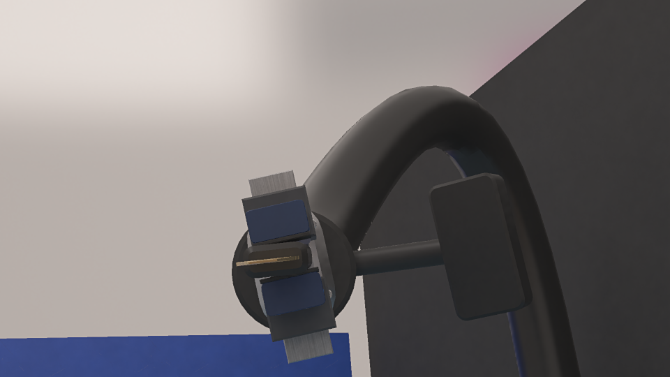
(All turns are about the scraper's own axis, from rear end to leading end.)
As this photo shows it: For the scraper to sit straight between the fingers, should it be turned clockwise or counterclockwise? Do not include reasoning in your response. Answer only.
counterclockwise
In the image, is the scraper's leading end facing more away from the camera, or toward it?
toward
